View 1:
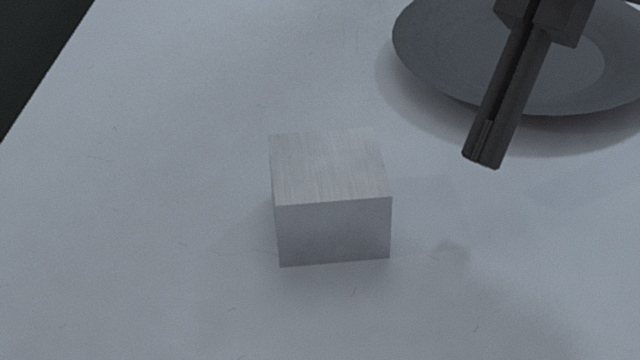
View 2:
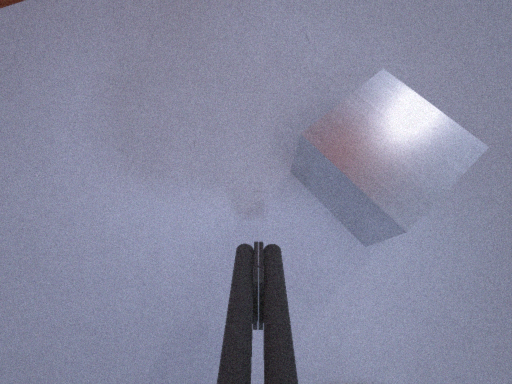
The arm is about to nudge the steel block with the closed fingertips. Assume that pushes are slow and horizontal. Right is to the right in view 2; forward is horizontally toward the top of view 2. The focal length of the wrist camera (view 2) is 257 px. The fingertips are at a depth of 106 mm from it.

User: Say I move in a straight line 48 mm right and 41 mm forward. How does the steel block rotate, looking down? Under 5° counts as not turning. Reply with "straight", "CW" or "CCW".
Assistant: straight

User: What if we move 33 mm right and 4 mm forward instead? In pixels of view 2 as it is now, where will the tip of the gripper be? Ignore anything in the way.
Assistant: (337, 252)
